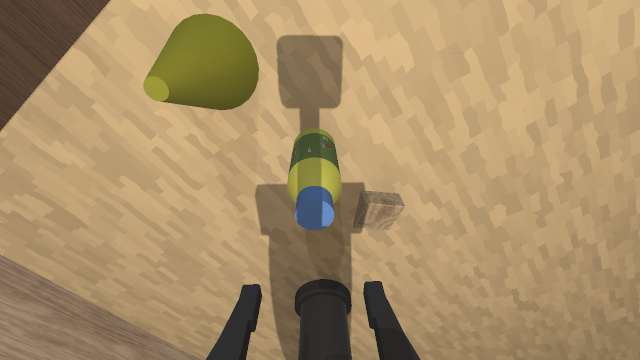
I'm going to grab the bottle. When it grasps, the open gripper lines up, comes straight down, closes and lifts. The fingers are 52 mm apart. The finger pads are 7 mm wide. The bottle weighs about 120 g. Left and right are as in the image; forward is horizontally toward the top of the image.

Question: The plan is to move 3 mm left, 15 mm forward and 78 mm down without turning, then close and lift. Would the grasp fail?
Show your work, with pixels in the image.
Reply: Open fingertips: (273, 184) and (344, 182)
Their height above the table: 103 mm
Way in: clear.
The fingers overlap it by 17 mm from their tips.
They meet a corner or a slope.
That's too steep for friction to hold.
Answer: Yes.
